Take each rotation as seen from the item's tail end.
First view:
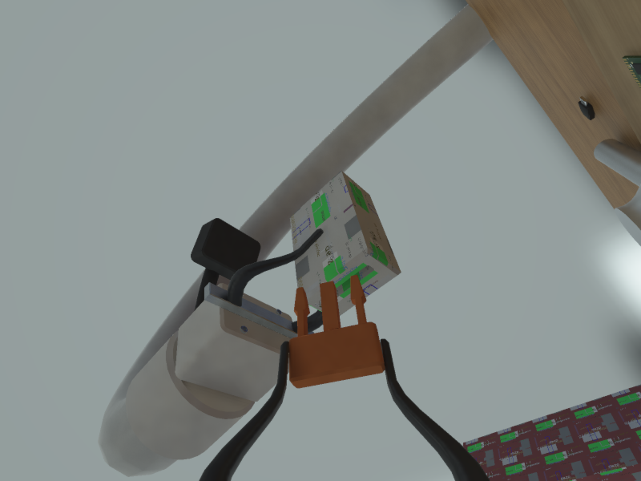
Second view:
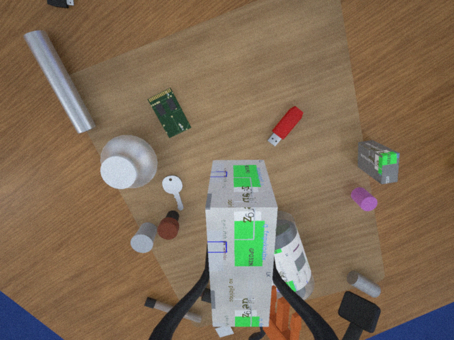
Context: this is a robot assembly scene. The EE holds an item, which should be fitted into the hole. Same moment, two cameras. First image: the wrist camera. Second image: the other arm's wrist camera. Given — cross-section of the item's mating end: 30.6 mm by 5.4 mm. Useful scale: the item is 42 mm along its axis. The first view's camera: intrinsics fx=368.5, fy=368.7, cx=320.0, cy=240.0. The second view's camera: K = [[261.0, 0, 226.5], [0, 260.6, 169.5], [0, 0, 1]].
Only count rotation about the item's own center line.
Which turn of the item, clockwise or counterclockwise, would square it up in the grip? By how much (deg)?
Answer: clockwise, 14°
